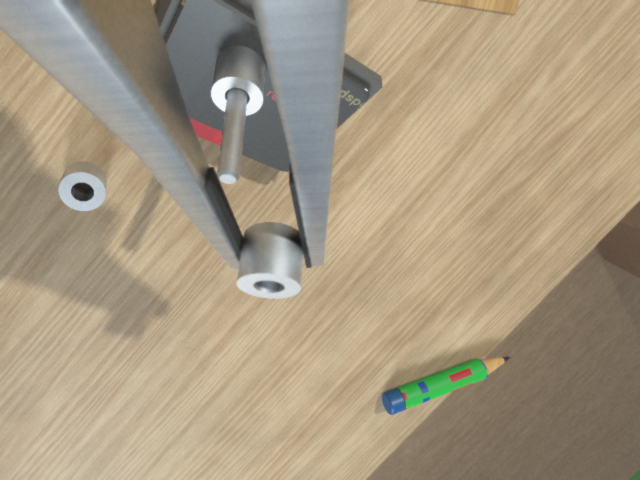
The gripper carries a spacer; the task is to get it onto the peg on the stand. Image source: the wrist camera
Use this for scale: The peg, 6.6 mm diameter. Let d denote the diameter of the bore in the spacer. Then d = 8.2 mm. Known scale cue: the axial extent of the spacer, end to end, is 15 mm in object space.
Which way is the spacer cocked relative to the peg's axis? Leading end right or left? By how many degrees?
3 degrees right

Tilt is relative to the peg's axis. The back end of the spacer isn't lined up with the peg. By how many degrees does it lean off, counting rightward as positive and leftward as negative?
-3°
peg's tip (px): (227, 179)
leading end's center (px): (274, 237)
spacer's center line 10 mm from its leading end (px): (270, 270)
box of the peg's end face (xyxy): [219, 174, 235, 183]
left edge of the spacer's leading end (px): (243, 233)
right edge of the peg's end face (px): (235, 180)
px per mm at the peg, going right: 3.5
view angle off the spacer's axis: 61 degrees
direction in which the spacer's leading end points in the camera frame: [0.04, -0.87, 0.49]
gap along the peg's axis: 18 mm
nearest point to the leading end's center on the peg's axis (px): (221, 233)
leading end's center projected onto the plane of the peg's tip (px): (276, 183)
